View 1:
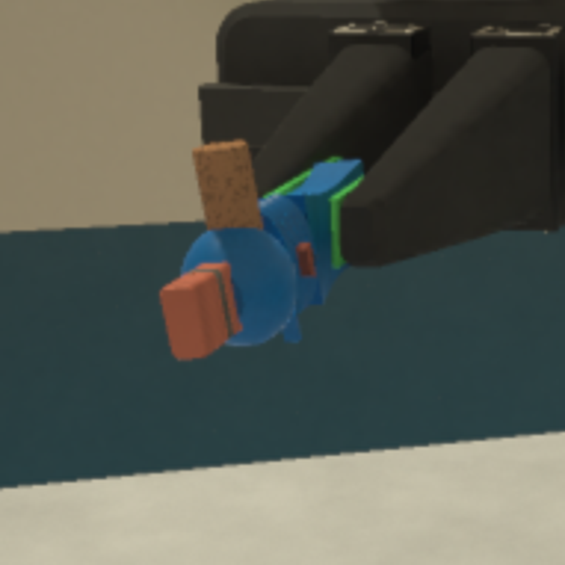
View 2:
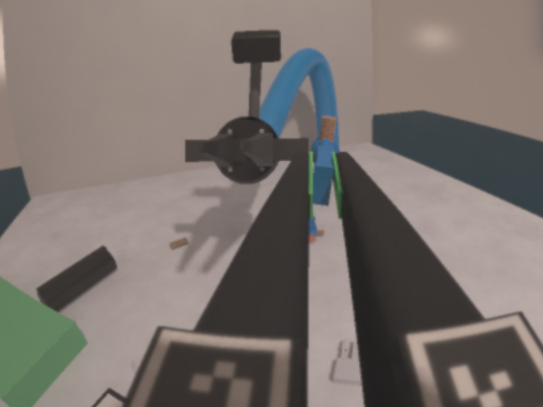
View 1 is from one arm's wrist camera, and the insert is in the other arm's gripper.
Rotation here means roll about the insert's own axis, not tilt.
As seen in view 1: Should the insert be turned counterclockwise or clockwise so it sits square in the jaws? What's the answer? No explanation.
clockwise
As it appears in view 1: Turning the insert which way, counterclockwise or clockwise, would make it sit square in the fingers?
clockwise
